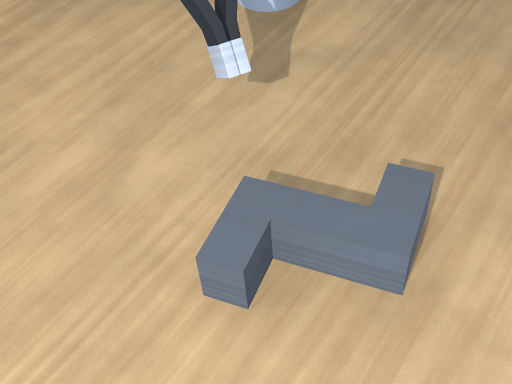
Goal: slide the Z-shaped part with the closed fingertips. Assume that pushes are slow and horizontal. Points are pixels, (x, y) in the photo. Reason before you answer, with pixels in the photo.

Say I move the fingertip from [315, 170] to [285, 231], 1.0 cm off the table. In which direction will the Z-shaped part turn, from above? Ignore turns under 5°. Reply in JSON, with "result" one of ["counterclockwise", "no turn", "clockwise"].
Center of mass: [320, 233]
Looking along the push, its line passes 1.8 cm right of the center of mass.
Pushing on the right turns it counterclockwise.
Answer: {"result": "counterclockwise"}
